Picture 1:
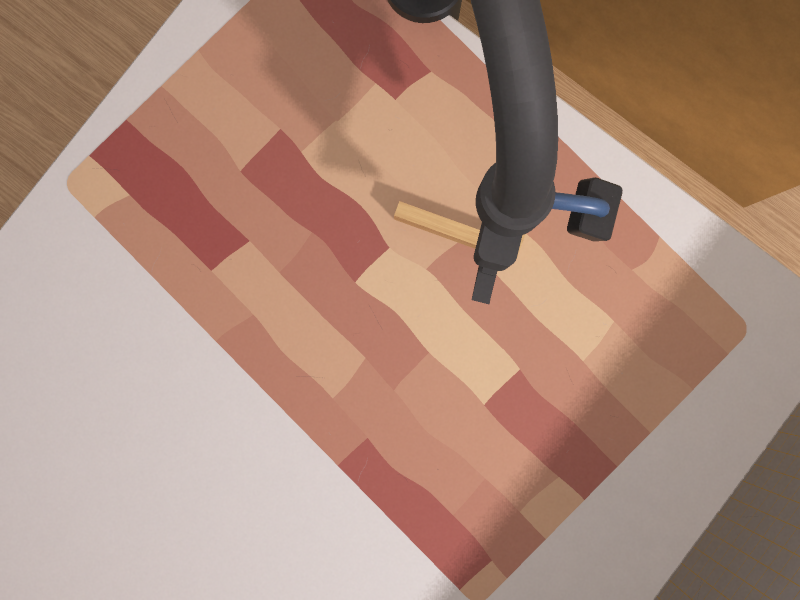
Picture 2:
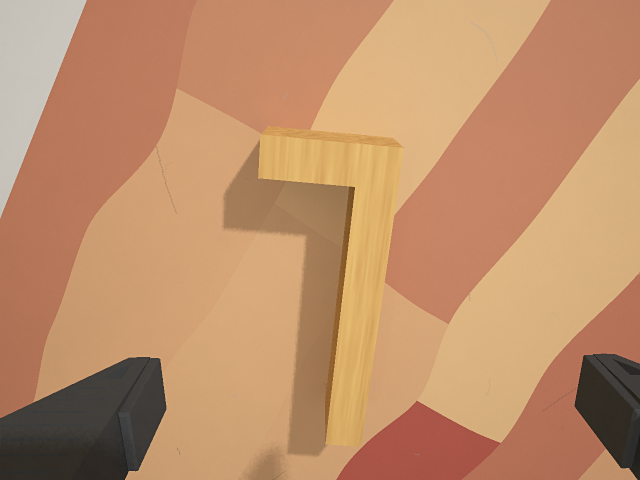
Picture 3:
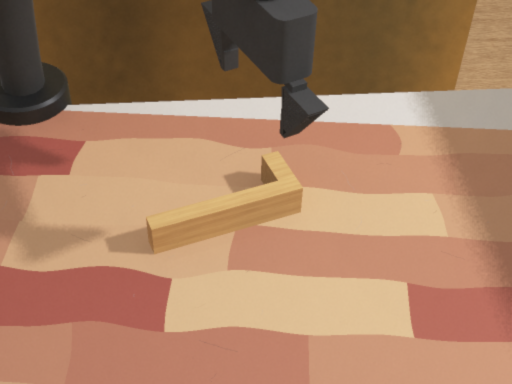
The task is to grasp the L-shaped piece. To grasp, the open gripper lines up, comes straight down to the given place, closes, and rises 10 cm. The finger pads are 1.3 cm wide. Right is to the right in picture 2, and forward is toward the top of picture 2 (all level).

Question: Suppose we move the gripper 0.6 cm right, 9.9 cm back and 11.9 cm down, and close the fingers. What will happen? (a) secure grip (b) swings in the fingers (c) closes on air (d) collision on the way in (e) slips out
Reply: a

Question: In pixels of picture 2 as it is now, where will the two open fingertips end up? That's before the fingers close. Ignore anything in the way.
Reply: [264, 412] and [442, 411]
